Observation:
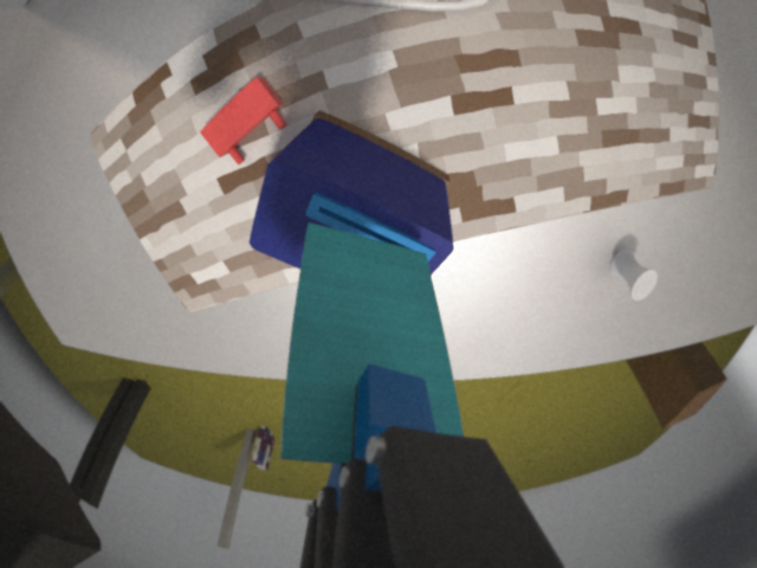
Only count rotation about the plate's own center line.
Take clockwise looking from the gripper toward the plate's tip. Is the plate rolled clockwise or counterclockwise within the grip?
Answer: counterclockwise
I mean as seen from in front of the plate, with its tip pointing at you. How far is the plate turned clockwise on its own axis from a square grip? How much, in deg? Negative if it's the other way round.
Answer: +2
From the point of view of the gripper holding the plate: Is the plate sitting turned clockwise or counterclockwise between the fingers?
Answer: counterclockwise
